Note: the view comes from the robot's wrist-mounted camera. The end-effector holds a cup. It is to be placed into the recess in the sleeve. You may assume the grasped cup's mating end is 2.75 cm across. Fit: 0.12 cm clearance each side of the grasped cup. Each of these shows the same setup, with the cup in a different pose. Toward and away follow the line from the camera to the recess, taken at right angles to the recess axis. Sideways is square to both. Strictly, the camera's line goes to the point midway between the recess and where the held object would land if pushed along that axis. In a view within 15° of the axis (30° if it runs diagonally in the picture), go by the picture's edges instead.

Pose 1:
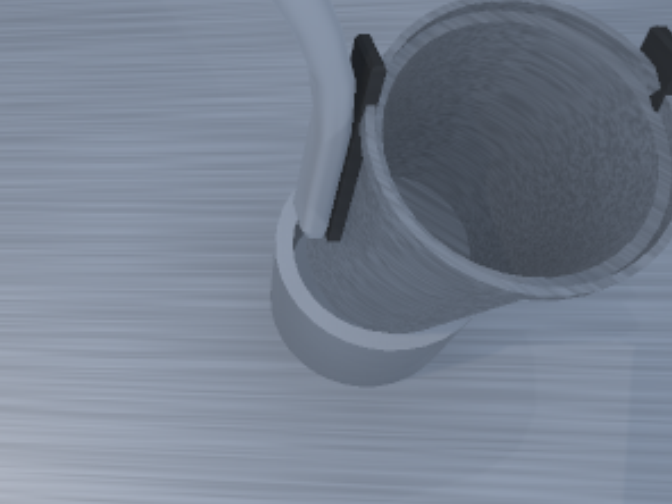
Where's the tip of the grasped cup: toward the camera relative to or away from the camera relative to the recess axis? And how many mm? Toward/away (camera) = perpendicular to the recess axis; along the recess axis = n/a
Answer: 1.8 mm toward
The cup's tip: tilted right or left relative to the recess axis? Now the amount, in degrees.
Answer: 10 degrees left
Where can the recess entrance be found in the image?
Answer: (383, 245)
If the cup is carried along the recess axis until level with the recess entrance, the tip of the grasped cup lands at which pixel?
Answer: (386, 257)
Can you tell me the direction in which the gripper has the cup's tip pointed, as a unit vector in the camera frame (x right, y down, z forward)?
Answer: [-0.02, 0.29, 0.96]
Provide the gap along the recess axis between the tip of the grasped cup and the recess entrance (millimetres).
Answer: 3.6

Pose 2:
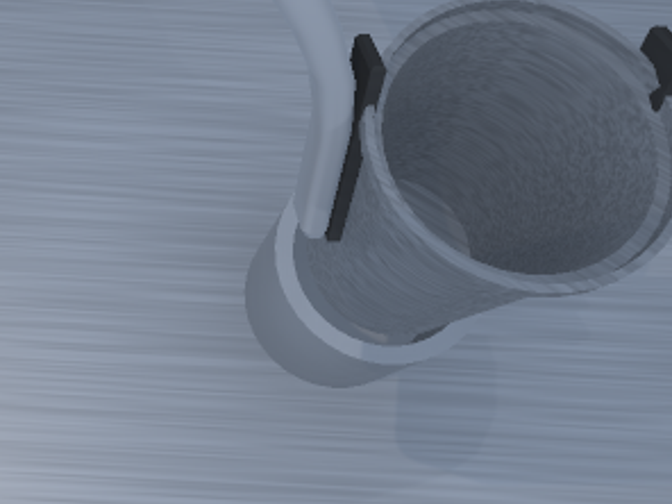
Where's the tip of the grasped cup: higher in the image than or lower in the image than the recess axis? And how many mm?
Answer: 0.0 mm
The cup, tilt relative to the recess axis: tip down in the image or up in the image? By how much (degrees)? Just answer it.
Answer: 1 degree down
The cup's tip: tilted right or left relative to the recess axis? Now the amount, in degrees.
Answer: 0 degrees
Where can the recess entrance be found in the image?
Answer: (382, 256)
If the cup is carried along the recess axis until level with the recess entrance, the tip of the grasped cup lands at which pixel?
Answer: (385, 256)
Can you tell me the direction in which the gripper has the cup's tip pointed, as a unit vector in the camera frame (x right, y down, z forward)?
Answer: [-0.02, 0.30, 0.95]
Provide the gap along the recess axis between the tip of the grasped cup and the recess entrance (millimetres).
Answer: 2.3

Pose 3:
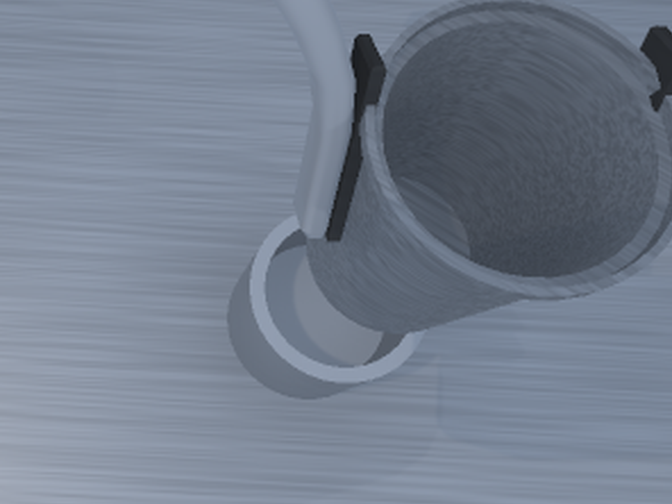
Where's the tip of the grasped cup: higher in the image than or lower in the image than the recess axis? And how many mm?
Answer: 0.0 mm
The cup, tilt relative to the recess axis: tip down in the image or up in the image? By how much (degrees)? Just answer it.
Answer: 0 degrees
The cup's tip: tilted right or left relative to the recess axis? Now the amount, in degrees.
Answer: 0 degrees
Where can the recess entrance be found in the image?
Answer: (340, 291)
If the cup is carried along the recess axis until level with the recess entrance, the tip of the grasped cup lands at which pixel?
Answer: (340, 291)
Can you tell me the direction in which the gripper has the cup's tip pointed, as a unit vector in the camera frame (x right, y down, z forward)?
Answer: [-0.02, 0.29, 0.96]
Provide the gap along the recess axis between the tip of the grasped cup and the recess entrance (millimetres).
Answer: 29.7

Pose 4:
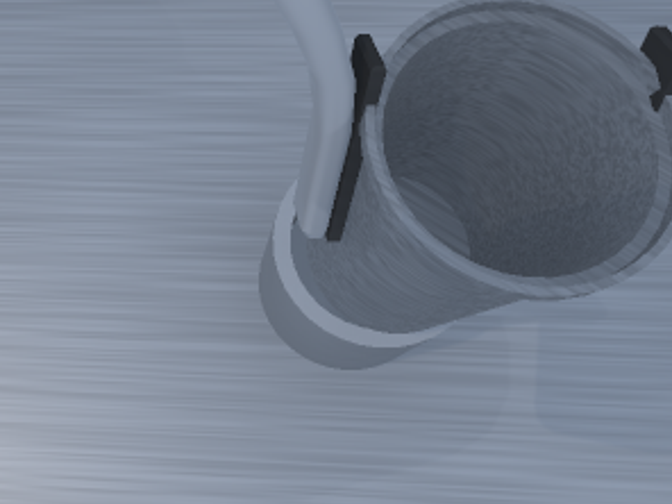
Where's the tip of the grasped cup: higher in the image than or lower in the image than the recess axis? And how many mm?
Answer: 3.0 mm lower
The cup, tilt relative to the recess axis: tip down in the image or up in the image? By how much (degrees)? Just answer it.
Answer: 1 degree down
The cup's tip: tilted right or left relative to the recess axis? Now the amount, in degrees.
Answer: 6 degrees left
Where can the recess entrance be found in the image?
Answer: (378, 243)
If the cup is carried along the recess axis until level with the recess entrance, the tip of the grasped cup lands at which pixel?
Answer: (380, 260)
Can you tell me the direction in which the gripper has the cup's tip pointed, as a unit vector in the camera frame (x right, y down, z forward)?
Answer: [-0.02, 0.29, 0.96]
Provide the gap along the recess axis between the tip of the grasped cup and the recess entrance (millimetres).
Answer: 6.8
